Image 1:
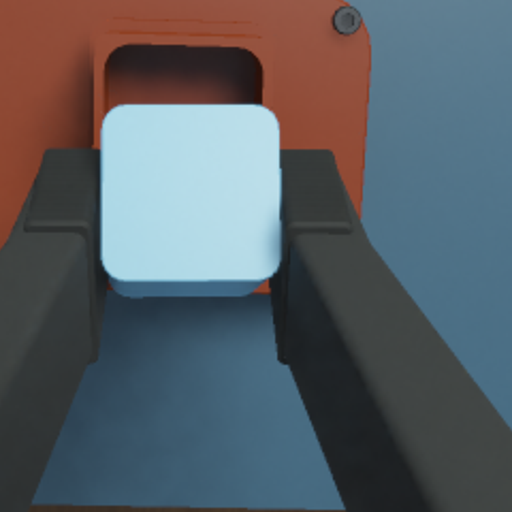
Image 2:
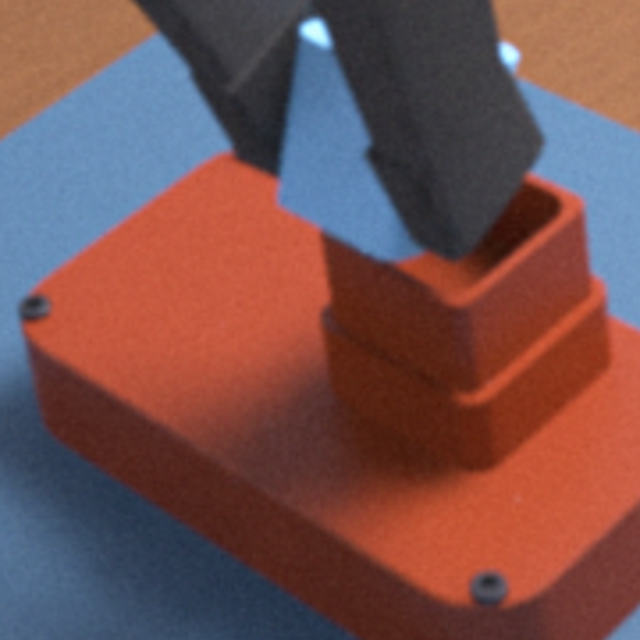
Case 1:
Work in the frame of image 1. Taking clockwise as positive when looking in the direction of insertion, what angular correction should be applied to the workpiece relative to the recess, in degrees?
2°
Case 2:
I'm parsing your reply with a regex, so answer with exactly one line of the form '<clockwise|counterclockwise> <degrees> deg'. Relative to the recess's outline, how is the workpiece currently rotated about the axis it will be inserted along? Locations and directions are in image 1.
counterclockwise 2 deg
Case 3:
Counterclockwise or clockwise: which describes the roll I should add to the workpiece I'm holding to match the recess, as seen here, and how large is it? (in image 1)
Clockwise, 2°.
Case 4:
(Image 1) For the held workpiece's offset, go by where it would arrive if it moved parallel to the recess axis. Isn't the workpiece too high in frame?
No
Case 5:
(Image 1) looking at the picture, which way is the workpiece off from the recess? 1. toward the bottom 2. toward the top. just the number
1
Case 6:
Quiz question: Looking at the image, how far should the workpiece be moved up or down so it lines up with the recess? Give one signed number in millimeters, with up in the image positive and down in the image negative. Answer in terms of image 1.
+14.1 mm
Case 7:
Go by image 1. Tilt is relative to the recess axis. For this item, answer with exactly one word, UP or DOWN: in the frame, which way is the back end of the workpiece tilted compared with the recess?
UP
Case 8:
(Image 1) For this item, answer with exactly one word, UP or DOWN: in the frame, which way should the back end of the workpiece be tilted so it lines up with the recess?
DOWN
